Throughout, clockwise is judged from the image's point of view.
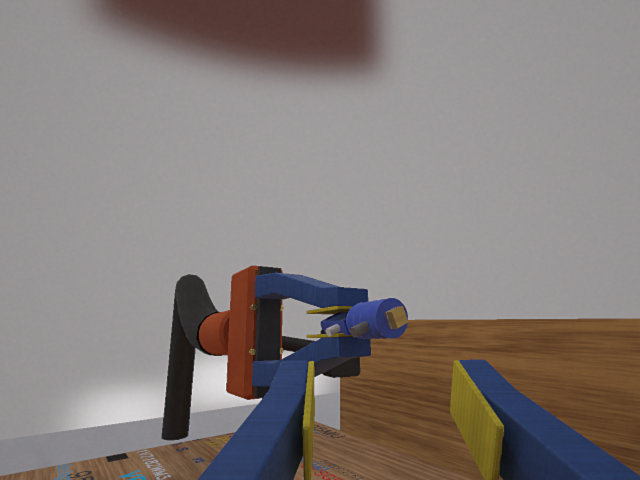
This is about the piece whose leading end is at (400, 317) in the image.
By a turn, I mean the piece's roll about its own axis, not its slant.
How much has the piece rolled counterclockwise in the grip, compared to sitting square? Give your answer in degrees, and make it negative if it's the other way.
21.4
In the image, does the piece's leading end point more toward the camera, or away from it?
toward
